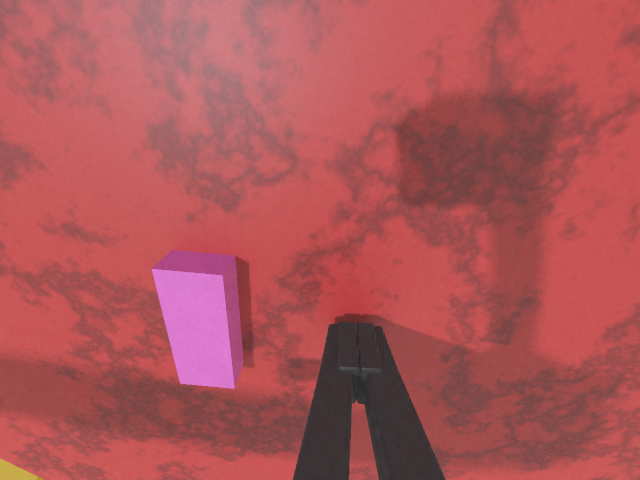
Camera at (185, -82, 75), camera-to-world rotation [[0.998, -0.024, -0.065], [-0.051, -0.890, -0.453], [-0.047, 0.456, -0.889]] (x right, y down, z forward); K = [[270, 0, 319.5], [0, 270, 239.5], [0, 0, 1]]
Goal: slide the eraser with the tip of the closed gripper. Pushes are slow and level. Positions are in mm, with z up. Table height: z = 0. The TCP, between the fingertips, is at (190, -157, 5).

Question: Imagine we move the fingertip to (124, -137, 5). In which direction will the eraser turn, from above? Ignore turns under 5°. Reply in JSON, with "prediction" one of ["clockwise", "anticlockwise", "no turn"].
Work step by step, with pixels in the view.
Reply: The push goes from (354, 338) to (155, 295).
In the view, it goes mostly left.
The center of mass is at (205, 324).
The push's line passes above the center of mass.
Pushing left, above the center of mass, turns it counterclockwise.
Answer: {"prediction": "anticlockwise"}
